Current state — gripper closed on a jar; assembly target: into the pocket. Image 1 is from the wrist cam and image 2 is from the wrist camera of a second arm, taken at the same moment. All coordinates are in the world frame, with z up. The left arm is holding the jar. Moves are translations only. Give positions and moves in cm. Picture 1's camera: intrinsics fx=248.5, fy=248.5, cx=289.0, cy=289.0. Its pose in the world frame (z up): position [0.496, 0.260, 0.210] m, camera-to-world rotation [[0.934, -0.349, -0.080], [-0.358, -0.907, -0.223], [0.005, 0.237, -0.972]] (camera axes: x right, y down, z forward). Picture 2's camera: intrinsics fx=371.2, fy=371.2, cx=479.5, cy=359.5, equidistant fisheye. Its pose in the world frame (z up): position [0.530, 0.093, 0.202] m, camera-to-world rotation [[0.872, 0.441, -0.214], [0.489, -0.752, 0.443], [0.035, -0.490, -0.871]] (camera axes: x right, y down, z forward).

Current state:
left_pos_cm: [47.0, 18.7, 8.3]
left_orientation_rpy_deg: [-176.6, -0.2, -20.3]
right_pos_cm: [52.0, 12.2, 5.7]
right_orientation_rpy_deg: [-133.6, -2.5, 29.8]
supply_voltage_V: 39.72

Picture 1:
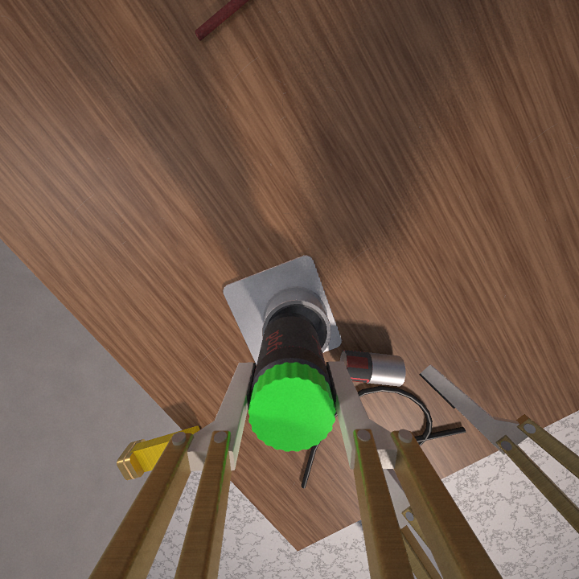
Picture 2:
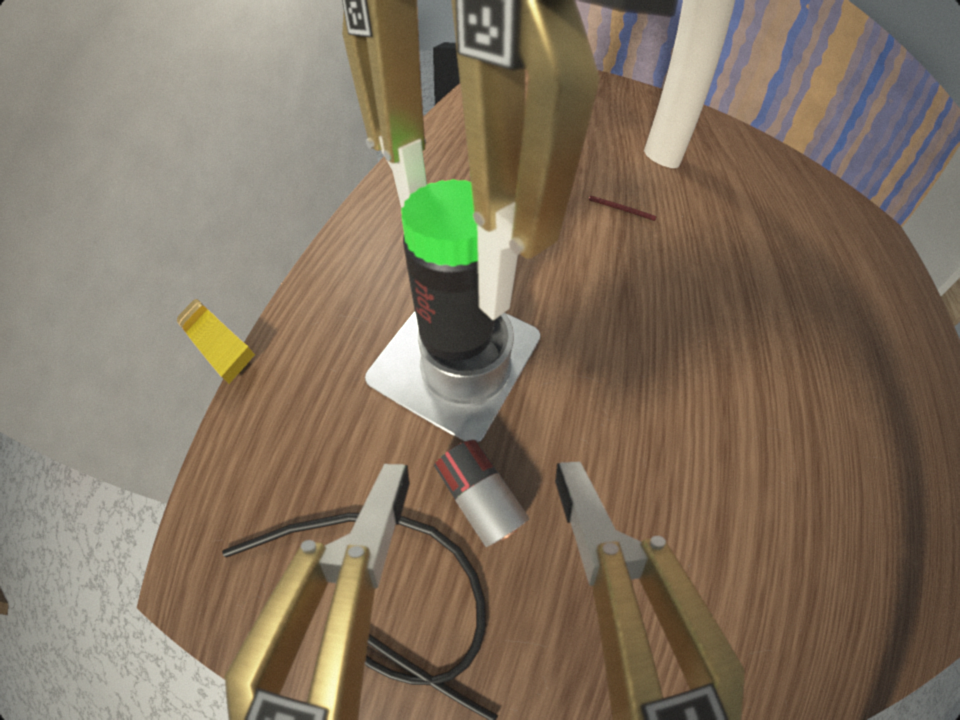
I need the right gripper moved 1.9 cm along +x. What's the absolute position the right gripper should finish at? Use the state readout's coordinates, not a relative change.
[53.9, 12.2, 5.7]

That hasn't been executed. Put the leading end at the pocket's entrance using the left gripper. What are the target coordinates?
[47.5, 18.8, 8.3]
